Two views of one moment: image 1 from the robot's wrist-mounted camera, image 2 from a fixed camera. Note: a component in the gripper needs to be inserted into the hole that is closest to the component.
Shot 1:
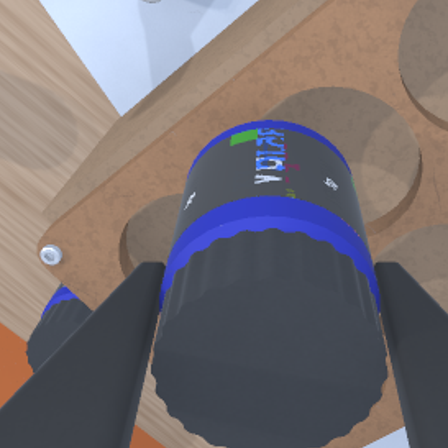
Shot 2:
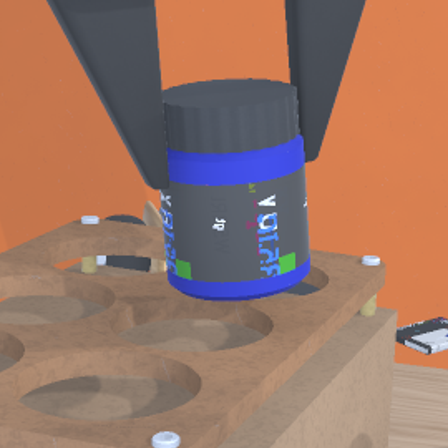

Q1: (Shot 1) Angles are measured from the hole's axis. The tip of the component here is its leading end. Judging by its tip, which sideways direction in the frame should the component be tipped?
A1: Right
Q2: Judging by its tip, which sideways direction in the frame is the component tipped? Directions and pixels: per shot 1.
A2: Left
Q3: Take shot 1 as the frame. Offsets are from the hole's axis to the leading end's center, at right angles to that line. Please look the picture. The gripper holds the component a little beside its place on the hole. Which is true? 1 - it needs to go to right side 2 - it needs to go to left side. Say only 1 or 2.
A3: 1
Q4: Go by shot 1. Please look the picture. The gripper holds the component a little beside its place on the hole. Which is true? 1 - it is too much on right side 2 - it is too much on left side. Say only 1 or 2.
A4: 2
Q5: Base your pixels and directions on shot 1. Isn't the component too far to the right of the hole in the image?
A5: No
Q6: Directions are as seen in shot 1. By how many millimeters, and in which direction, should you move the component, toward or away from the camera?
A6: 2.4 mm toward the camera
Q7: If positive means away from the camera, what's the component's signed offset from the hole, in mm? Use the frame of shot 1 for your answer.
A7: +2.4 mm
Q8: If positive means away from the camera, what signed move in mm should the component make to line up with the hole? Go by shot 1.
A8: -2.4 mm
